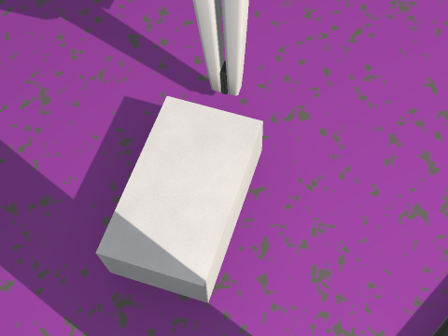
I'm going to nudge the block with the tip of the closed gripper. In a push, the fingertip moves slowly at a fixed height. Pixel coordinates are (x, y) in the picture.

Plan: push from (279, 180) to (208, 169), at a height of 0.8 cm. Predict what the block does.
It slides, and turns counterclockwise by about 25° (seen from above).
